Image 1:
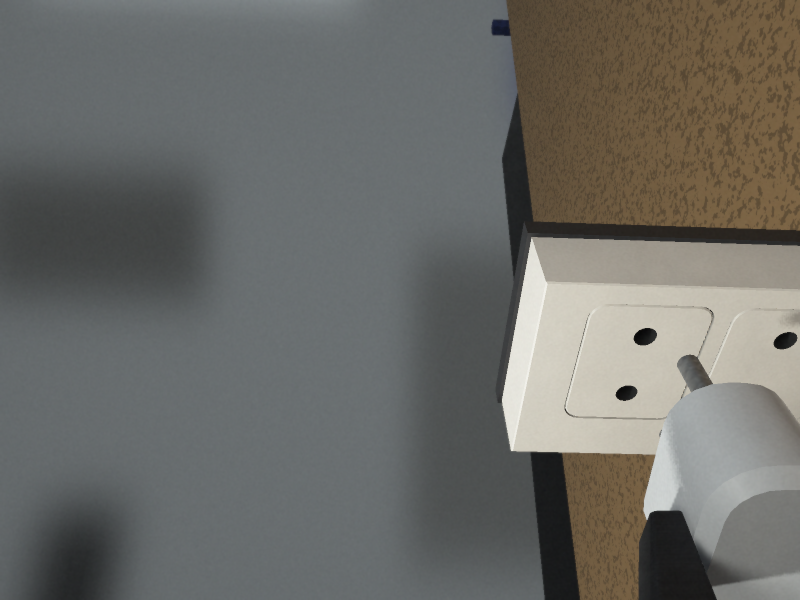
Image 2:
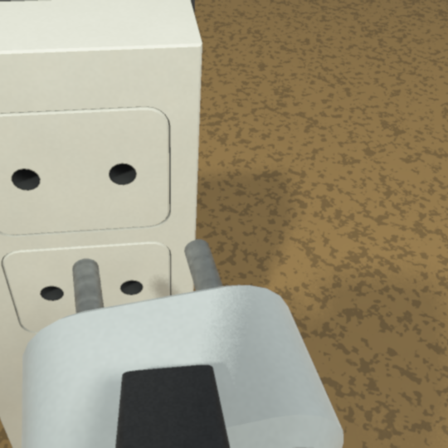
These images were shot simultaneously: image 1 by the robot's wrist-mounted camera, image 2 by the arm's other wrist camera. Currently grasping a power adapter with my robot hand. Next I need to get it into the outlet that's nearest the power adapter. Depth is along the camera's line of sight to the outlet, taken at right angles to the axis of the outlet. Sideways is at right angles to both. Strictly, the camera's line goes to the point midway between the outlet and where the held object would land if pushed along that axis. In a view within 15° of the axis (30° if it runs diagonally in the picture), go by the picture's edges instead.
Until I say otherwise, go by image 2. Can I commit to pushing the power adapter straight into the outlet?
Not yet. Tilt the power adapter's tail end 5.3 deg left and 3.1 deg farther from the camera, pivoting on its leading end. Twist it 2.7 deg clockwise, as seen from its tail end. Shift the power adapter 12 mm left and 2 mm farther from the camera. Then push it straight in.

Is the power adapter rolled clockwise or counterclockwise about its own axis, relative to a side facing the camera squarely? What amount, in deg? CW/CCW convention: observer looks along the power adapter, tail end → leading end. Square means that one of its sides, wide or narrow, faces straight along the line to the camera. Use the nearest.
3.4 deg clockwise
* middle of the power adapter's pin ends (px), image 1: [677, 398]
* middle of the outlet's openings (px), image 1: [635, 365]
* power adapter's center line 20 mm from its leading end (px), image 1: [711, 466]
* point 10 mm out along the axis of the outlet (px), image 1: [647, 393]
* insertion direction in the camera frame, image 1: [0.00, -0.59, 0.81]
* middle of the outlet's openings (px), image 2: [74, 177]
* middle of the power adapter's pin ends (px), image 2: [141, 256]
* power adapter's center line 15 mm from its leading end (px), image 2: [155, 324]
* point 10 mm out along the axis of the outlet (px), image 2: [72, 210]
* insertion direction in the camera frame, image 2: [-0.11, -0.69, 0.71]
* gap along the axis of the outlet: 24 mm
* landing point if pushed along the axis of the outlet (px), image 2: [135, 169]
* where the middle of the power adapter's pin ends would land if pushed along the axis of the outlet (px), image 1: [643, 328]

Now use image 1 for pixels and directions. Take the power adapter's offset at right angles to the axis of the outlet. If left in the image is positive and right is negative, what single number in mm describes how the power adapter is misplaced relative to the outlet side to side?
-5 mm

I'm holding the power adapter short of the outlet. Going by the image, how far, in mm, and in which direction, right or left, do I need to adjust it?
5 mm, left

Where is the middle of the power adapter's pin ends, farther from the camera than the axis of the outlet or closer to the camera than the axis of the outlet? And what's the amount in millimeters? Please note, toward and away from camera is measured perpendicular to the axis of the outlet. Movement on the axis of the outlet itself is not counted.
11 mm closer

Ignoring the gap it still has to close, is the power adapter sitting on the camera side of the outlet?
Yes
